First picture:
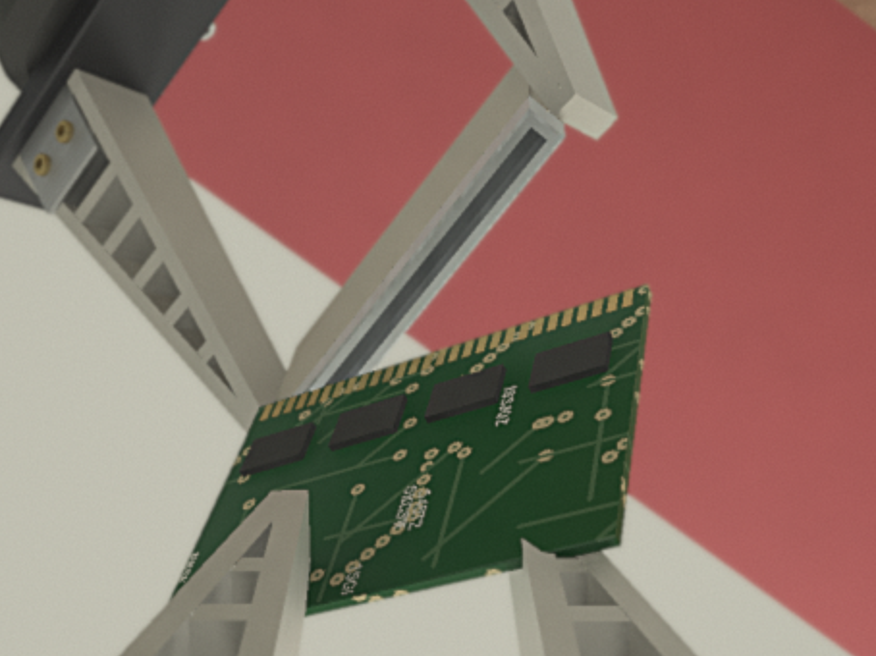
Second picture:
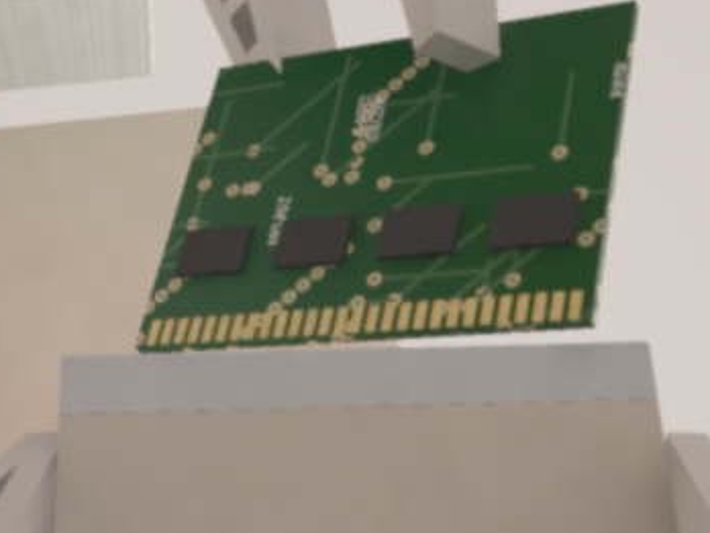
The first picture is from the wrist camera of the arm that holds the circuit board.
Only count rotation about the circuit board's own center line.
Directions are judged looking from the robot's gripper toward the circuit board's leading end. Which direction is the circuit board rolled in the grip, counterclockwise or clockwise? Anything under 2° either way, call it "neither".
Counterclockwise

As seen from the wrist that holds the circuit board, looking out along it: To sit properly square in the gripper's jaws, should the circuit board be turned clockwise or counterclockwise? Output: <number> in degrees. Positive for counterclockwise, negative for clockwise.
-28

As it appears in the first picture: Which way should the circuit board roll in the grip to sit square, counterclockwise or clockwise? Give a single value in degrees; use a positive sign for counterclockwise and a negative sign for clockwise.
-28
